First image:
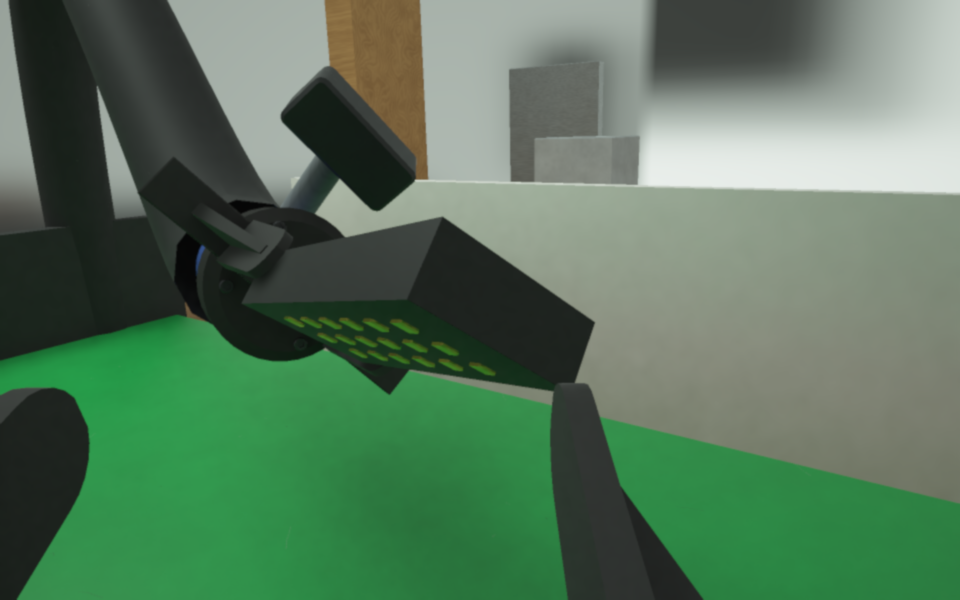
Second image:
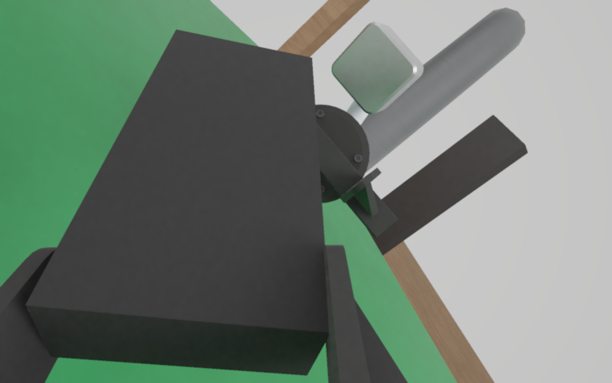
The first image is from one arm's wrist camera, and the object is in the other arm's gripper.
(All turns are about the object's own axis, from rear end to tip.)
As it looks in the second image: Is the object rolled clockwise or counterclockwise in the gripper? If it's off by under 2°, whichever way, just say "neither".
Clockwise
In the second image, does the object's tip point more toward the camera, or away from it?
Away
